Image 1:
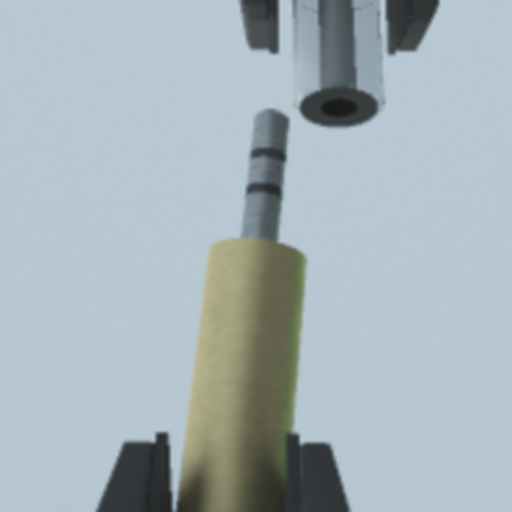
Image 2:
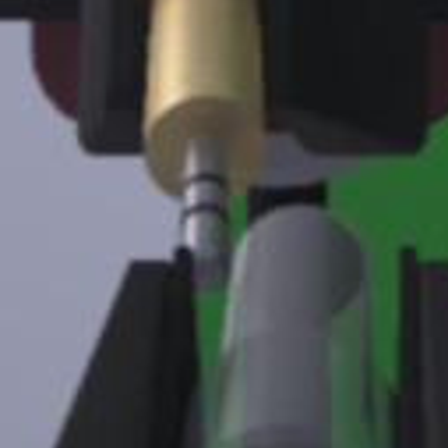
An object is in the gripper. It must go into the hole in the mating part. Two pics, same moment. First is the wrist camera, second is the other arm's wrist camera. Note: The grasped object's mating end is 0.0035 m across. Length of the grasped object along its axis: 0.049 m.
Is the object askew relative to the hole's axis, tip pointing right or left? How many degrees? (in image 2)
right, 6°
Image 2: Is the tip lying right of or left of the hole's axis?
left
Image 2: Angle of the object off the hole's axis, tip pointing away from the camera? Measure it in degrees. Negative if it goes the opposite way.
+4
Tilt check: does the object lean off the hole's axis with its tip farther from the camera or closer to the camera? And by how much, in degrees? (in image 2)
farther, 4°
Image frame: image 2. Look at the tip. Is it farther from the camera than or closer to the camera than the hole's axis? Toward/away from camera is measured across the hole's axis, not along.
farther
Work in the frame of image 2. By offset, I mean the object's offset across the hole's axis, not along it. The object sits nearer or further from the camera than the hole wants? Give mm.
Further, 2.2 mm.
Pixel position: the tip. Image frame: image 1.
(272, 114)
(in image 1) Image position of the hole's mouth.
(339, 107)
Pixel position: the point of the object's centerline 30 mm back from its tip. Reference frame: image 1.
(238, 444)
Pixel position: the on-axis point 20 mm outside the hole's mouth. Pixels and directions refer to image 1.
(345, 306)
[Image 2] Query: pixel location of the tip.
(204, 274)
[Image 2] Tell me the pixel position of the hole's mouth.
(303, 267)
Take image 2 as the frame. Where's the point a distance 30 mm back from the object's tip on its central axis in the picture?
(204, 38)
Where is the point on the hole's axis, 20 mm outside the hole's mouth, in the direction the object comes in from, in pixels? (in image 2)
(312, 117)
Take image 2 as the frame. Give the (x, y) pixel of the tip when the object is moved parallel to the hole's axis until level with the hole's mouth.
(202, 289)
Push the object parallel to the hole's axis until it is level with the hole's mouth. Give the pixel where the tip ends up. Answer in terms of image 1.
(272, 99)
